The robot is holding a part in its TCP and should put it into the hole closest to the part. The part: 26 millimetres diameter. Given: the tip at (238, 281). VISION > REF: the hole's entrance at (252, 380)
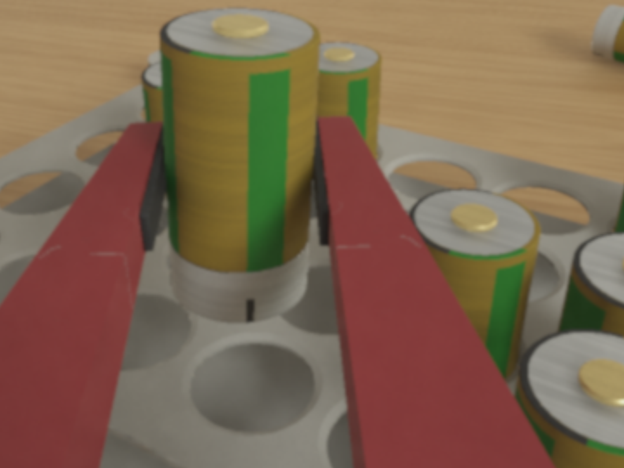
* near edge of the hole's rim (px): (255, 428)
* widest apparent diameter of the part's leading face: 135 px
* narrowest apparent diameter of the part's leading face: 81 px
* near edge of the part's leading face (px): (240, 325)
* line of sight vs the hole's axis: 45 degrees
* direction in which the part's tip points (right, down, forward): [-0.03, 0.88, 0.48]
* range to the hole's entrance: 16.9 cm
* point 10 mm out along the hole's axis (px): (250, 344)
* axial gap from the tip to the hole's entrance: 26.8 mm
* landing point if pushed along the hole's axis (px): (244, 383)
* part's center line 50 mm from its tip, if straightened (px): (225, 32)
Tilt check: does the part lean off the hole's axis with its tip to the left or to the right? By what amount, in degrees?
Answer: left, 3 degrees
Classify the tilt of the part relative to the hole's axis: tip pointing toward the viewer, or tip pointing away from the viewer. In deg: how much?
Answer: toward, 1 degree
